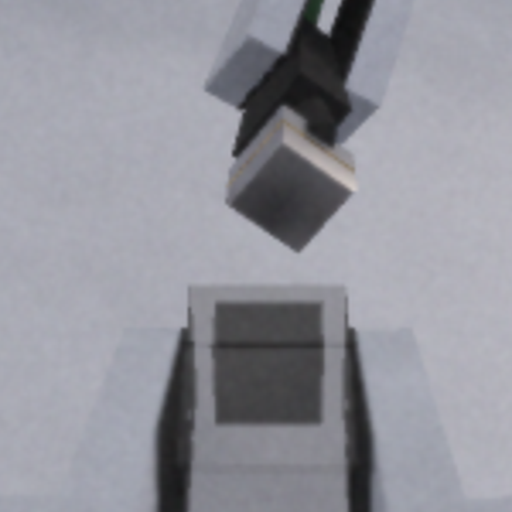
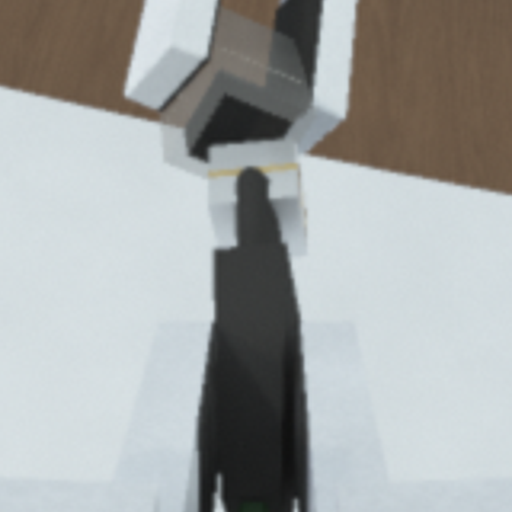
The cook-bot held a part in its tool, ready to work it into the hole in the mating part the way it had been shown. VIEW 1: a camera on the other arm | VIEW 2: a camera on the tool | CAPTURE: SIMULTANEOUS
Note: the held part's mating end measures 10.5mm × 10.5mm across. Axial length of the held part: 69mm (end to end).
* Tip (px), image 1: [290, 199]
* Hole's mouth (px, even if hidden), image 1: [269, 339]
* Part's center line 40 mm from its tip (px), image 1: [292, 73]
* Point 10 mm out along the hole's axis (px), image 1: [269, 275]
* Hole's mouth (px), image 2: [240, 139]
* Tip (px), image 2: [258, 171]
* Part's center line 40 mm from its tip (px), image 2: [257, 442]
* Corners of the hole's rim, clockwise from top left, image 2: [224, 93], [294, 122], [256, 183], [187, 155]
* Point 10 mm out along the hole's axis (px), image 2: [248, 178]
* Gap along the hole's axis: 17.1 mm
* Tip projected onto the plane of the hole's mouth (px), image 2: [243, 103]
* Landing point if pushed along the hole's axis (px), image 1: [291, 304]
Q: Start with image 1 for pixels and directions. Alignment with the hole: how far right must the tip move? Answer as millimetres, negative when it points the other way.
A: -2.3
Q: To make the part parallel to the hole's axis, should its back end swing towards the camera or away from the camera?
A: Towards
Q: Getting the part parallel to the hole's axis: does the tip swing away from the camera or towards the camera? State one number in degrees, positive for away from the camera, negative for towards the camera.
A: 13
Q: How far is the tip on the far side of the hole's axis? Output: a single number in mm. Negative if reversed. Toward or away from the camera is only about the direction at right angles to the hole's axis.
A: -5.2
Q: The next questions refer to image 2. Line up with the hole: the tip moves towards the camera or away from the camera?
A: Away
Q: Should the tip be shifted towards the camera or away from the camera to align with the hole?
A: Away
